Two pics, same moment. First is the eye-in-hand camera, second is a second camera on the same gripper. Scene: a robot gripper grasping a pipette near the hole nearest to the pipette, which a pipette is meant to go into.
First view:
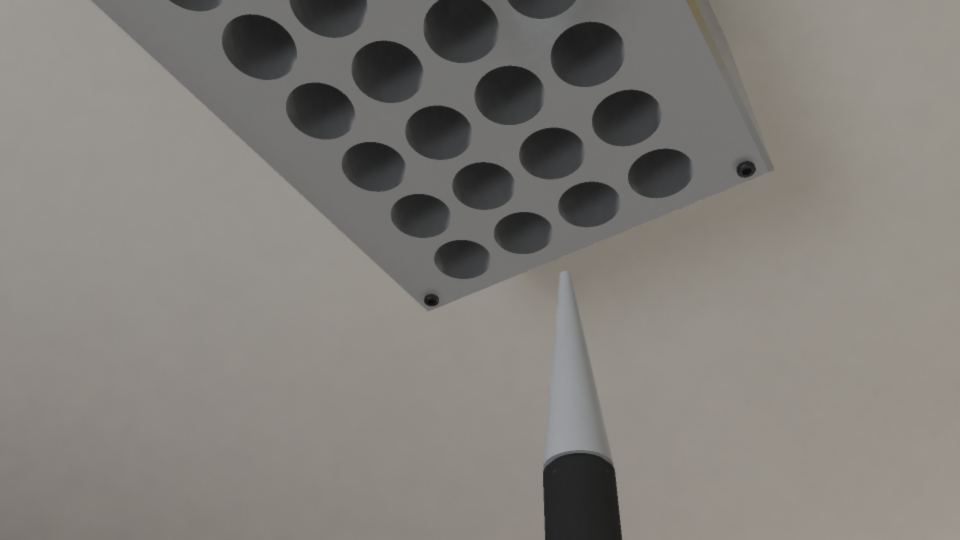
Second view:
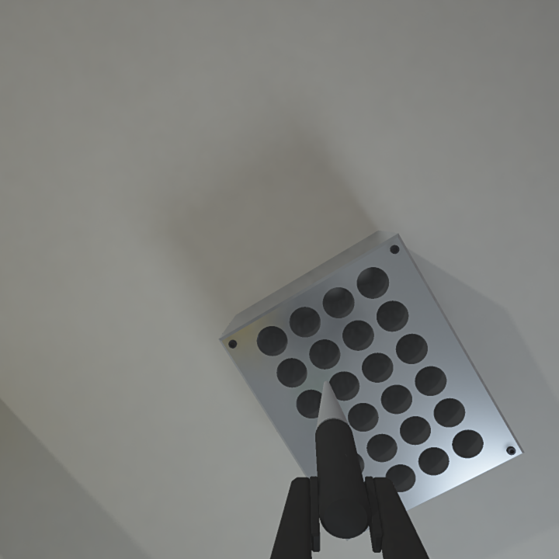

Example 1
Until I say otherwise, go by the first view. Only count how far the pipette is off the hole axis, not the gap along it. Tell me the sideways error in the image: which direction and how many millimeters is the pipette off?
Right, 1 mm
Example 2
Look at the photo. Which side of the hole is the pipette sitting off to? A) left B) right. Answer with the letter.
B
